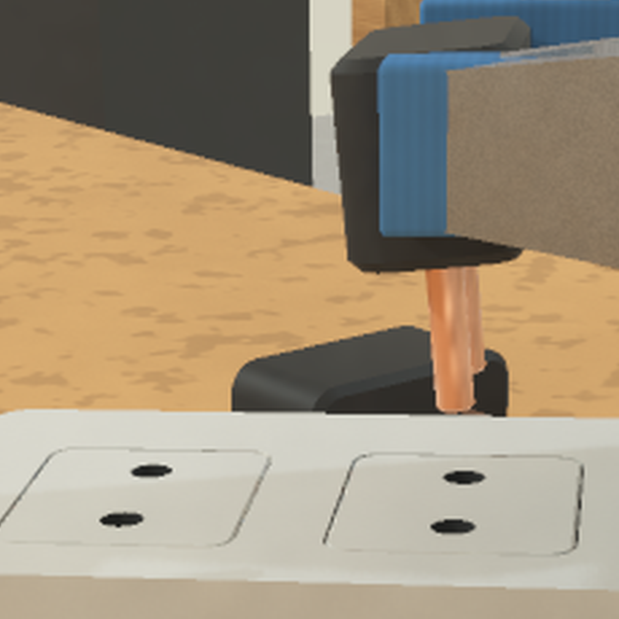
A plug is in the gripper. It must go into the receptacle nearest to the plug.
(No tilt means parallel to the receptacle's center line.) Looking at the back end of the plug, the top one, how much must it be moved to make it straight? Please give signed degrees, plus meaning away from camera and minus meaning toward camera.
-3°
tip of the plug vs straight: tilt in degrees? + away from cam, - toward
-3°
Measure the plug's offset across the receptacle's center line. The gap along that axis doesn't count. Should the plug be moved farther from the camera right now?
Yes
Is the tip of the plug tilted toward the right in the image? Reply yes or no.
yes
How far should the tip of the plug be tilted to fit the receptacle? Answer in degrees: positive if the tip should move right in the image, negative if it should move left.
-5°
